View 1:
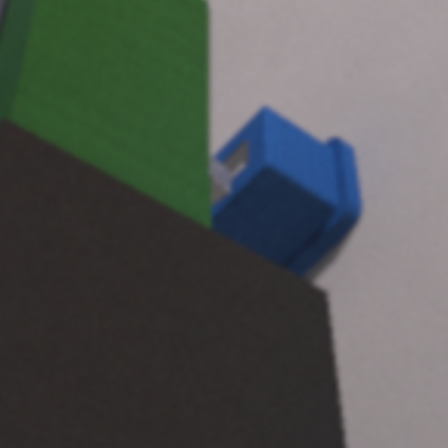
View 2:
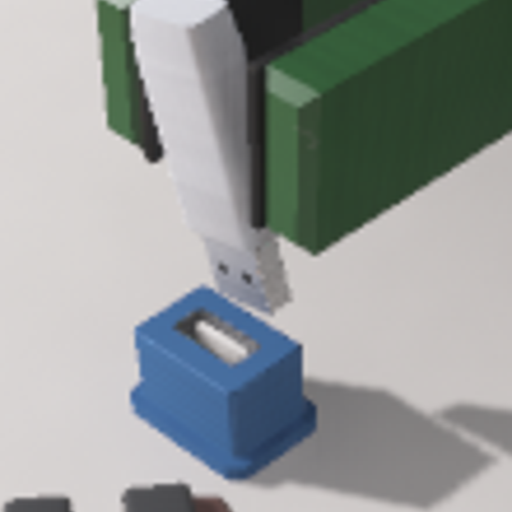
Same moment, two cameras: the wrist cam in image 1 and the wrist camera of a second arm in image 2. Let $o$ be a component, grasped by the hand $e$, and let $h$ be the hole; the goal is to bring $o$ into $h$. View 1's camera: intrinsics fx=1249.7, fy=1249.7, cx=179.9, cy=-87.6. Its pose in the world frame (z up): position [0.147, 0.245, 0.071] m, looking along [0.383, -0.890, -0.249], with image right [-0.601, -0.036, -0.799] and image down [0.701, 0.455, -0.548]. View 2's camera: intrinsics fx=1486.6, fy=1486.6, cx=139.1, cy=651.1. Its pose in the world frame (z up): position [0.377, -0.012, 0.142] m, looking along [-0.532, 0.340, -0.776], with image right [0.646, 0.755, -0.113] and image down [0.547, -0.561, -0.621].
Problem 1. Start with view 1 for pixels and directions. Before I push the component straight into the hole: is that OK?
No. Swing the component's rear end 10° down in the image, pivoting on its tip. Shift the component 4.6 mm up in the image and 6.2 mm farther from the camera. Then push it straight in.
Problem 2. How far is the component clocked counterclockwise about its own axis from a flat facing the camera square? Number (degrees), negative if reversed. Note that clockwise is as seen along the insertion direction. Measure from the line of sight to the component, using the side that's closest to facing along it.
-30
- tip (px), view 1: [201, 205]
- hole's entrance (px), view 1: [219, 179]
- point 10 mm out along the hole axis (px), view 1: [165, 145]
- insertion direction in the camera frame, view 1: [0.80, 0.55, 0.25]
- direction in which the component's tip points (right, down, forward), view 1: [0.69, 0.69, 0.23]
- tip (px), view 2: [254, 296]
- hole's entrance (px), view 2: [216, 336]
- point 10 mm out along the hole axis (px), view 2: [211, 281]
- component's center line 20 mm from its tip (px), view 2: [223, 178]
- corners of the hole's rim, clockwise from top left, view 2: [174, 326], [200, 309], [258, 346], [232, 364]
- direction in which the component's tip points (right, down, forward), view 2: [0.27, 0.65, 0.71]
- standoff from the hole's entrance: 2.9 mm
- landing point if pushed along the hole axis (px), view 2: [255, 312]
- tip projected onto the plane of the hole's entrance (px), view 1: [217, 215]
